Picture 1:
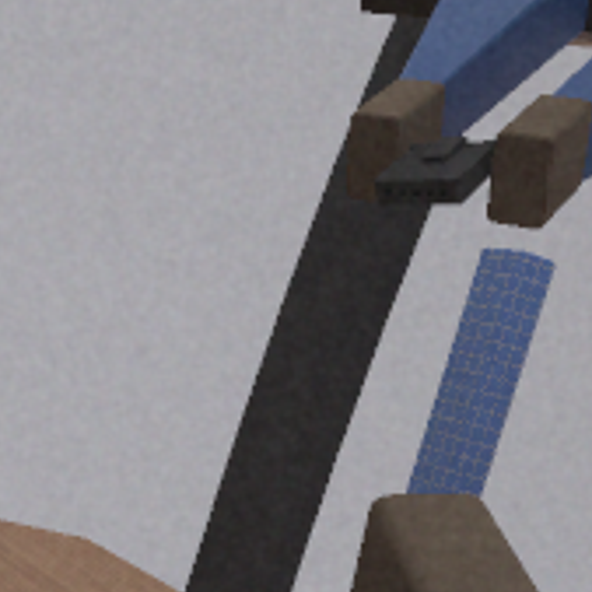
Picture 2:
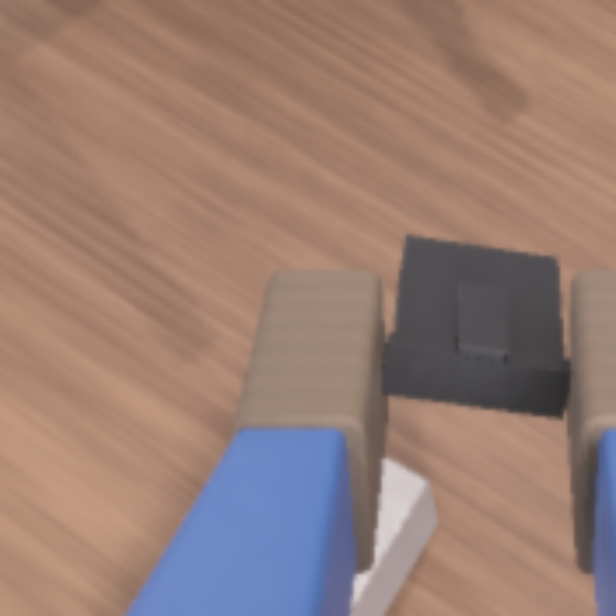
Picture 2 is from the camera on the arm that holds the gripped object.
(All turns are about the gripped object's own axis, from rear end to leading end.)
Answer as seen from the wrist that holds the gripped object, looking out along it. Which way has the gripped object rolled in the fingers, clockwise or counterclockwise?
Clockwise
